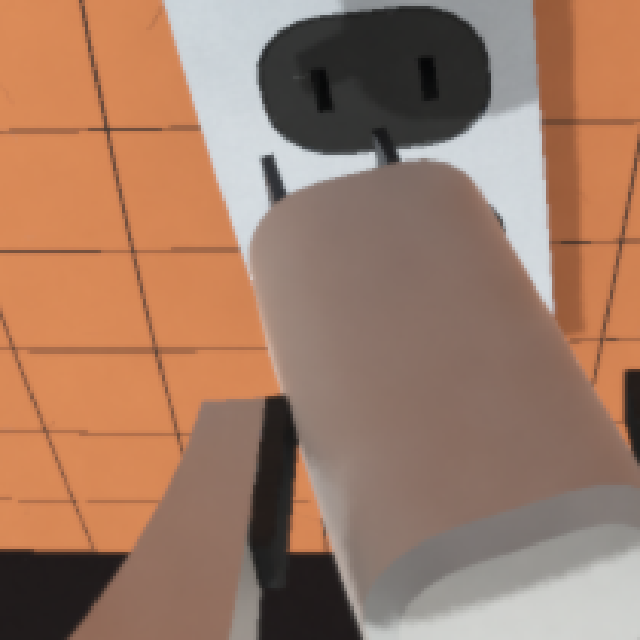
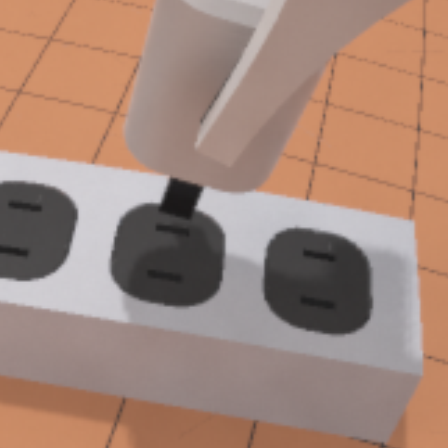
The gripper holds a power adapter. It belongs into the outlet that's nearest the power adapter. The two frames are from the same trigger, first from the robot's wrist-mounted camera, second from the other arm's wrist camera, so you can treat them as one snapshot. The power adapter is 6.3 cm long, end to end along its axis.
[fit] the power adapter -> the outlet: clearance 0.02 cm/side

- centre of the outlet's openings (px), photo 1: (374, 84)
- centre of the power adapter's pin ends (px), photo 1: (325, 162)
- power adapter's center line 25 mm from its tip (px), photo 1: (387, 308)
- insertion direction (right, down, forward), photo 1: [-0.09, -0.69, 0.72]
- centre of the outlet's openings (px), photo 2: (168, 252)
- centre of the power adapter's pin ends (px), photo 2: (181, 185)
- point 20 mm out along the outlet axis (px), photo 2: (180, 177)
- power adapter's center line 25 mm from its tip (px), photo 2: (209, 111)
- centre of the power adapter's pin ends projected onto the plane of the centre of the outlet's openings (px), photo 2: (173, 232)
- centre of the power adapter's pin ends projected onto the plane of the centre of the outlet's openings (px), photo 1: (327, 87)
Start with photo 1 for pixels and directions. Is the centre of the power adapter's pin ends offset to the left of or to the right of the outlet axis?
left
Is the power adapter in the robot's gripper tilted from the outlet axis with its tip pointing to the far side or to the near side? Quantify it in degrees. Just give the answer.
far side, 9 degrees
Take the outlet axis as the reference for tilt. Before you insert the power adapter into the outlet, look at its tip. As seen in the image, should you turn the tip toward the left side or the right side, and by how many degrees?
The right side, 14 degrees
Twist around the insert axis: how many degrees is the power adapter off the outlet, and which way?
3°, clockwise
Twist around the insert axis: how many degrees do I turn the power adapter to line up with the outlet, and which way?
3°, counterclockwise
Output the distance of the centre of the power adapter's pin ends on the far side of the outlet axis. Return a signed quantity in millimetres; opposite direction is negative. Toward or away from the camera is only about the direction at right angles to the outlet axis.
1
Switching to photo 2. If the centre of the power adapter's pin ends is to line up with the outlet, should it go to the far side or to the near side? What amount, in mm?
near side, 6 mm
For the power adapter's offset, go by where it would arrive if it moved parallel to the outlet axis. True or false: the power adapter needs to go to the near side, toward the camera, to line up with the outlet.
True
